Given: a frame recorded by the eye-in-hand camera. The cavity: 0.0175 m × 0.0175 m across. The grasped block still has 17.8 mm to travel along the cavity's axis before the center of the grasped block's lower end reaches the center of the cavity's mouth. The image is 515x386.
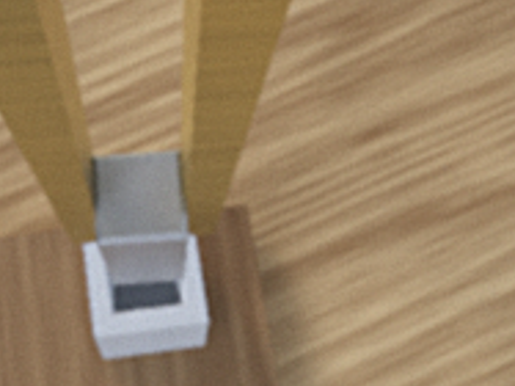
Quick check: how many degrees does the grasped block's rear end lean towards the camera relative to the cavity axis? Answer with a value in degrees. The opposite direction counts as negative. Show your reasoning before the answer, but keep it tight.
If it were straight, the grasped block would be seen about 18° from end-on
It's seen about 11° from end-on
Its rear end leans 18 - 11 = 7° towards the camera, so its tip points away from the camera
=> 7
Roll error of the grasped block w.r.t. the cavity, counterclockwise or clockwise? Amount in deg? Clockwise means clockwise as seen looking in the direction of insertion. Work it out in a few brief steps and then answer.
Across its tip, its midline runs from (116, 250) to (177, 246)
Matched to the cavity, that would run from (116, 252) to (177, 244)
So it's rolled about 4° clockwise
=> 4° clockwise
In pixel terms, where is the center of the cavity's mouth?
(144, 275)
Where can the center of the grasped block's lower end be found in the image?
(146, 248)
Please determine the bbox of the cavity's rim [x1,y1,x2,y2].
[105, 238, 183, 313]
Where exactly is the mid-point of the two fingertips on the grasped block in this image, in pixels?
(142, 212)
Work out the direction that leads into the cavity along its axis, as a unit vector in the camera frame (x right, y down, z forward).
[0.01, 0.27, 0.96]
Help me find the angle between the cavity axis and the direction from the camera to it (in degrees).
17
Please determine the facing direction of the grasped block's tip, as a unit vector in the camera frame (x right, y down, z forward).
[0.00, 0.15, 0.99]
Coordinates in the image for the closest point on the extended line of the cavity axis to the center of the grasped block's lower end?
(141, 253)
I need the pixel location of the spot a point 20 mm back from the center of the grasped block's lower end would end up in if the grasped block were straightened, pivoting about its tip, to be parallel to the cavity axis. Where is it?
(144, 218)
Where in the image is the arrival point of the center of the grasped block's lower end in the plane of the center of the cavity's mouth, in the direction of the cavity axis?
(148, 270)
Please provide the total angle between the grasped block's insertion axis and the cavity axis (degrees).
7
